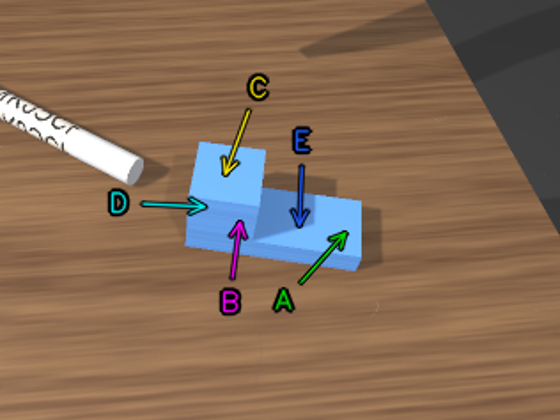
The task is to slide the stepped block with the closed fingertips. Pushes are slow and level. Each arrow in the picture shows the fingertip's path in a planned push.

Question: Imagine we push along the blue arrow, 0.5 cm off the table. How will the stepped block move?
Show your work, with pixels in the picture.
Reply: The push goes from [301, 166] to [299, 225].
In the picture, it goes mostly down.
The center of mass is at [252, 209]. Projected to the push's height, it's at [249, 221].
The push's line passes right of the center of mass.
Pushing down, right of the center of mass, turns it clockwise.
Answer: It slides, and turns clockwise by about 30° (seen from above).
